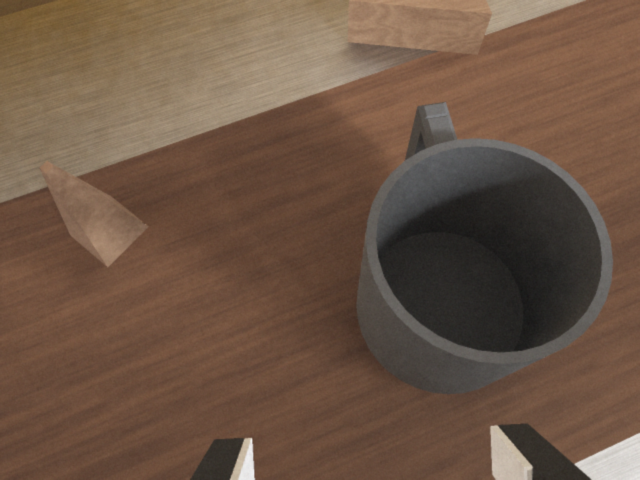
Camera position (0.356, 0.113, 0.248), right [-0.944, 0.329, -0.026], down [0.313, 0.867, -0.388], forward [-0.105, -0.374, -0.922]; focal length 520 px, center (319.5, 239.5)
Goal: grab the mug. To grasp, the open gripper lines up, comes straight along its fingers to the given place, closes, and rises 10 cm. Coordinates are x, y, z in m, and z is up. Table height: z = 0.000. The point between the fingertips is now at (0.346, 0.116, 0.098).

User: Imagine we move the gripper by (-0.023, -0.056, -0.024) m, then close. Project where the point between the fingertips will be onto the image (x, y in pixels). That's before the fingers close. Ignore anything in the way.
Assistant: (371, 269)

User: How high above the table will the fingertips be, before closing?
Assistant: 0.075 m

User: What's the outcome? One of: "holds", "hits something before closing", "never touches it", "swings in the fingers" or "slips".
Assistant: holds
